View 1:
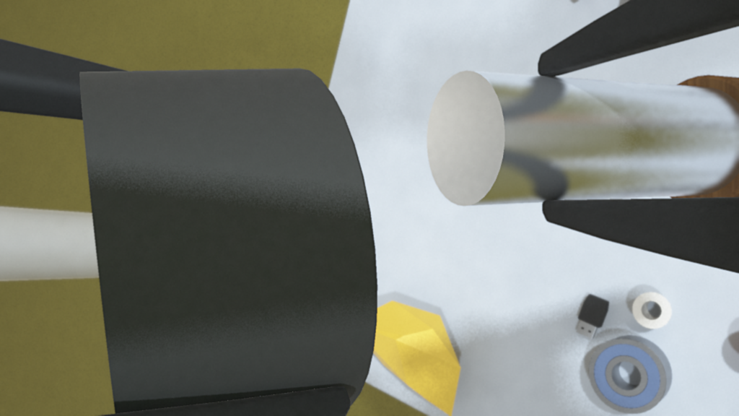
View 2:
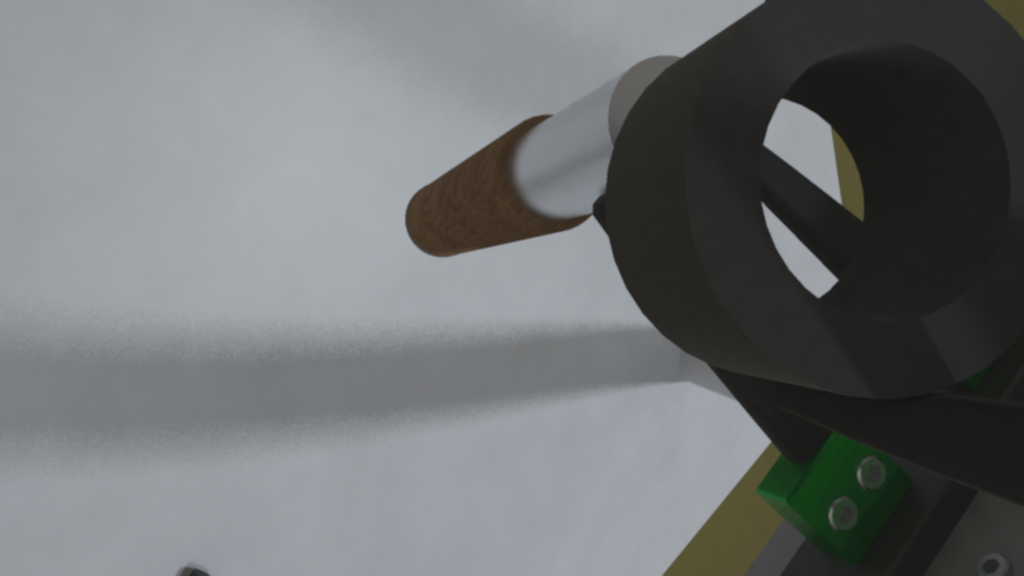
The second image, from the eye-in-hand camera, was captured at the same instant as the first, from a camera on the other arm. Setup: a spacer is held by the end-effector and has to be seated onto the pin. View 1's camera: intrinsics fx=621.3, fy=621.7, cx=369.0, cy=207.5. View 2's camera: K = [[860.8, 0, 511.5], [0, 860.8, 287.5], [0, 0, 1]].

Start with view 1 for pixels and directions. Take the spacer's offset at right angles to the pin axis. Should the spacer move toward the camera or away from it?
away
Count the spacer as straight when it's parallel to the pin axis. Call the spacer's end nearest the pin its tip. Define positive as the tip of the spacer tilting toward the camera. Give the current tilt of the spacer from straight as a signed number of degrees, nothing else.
3
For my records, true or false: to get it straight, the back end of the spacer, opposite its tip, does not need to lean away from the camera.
True
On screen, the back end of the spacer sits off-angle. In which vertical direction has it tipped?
Down
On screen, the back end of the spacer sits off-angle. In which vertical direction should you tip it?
Up
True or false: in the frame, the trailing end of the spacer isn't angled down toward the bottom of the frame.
False
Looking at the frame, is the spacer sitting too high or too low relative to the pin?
Too low
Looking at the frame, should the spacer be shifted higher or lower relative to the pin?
Higher
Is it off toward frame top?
No
